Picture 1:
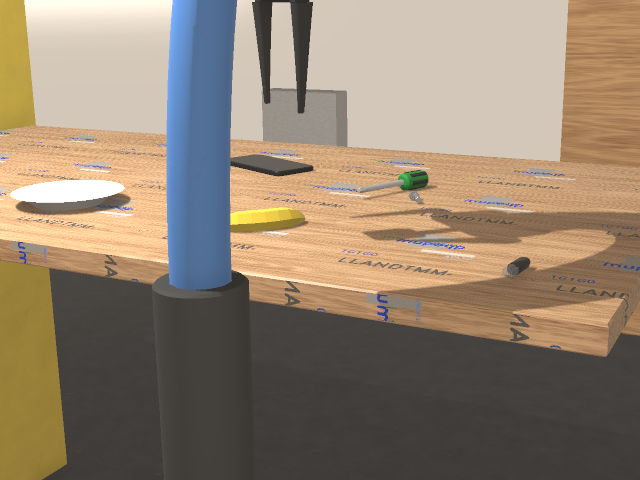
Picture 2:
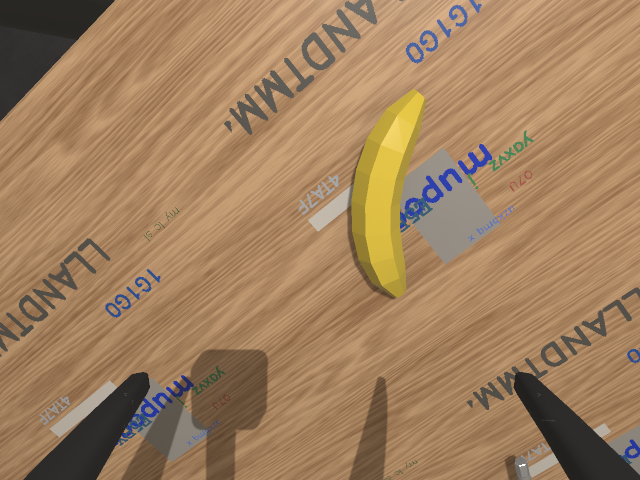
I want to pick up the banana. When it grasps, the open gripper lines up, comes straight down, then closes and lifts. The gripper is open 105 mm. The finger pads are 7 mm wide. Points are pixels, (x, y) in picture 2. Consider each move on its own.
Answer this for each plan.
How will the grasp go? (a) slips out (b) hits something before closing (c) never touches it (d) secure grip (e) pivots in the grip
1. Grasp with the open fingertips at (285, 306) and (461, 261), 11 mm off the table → a
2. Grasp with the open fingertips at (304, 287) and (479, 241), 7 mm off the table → d
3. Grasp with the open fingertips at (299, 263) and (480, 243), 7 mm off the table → d
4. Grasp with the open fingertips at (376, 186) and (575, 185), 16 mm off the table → b
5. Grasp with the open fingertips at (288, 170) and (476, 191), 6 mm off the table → d
